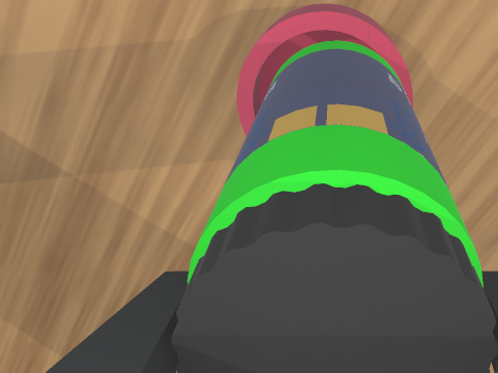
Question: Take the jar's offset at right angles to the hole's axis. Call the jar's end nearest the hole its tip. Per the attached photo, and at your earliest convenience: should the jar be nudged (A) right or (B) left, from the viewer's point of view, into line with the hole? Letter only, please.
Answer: B
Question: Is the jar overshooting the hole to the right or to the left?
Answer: right
